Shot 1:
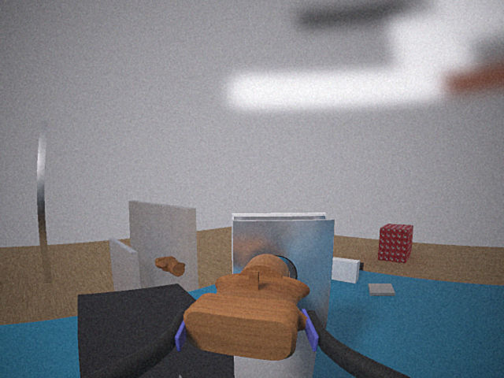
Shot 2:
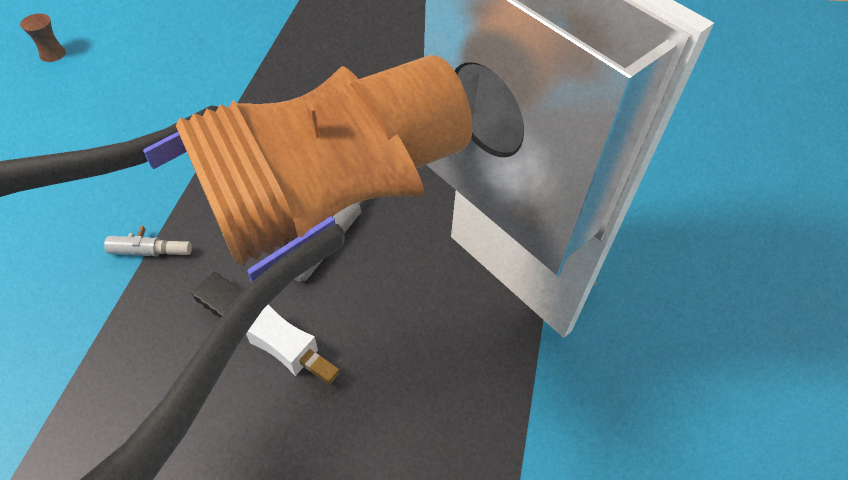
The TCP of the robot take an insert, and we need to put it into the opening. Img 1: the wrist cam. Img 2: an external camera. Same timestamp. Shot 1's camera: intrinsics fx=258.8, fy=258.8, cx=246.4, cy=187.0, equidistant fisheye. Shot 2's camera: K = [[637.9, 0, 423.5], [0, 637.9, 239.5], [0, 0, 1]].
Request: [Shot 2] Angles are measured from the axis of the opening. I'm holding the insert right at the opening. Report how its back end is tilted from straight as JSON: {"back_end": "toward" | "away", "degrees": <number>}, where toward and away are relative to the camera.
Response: {"back_end": "away", "degrees": 9}

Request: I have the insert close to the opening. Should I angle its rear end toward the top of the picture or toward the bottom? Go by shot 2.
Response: Bottom

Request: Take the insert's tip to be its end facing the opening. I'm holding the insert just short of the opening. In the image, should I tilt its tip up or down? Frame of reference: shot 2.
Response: Up

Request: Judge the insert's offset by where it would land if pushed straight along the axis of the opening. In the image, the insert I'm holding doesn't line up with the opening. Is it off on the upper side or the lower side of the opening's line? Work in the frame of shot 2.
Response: upper

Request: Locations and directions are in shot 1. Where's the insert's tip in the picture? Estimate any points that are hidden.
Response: (267, 274)

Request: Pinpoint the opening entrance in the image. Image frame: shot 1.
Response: (274, 277)

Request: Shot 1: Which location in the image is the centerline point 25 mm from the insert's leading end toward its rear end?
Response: (260, 289)

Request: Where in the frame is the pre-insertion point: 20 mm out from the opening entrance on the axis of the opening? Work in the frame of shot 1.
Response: (277, 287)

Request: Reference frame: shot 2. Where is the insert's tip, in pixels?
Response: (448, 102)

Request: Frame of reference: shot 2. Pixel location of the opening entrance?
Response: (485, 111)

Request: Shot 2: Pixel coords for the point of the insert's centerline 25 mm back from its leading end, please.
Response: (376, 129)

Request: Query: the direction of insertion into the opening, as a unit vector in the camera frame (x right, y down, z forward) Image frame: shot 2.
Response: [0.74, -0.53, 0.40]

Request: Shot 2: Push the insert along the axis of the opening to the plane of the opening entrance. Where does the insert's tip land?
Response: (473, 87)

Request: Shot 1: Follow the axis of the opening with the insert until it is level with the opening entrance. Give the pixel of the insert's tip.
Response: (266, 269)

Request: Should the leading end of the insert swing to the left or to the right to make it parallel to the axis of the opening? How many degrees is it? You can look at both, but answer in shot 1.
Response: Left, 13°
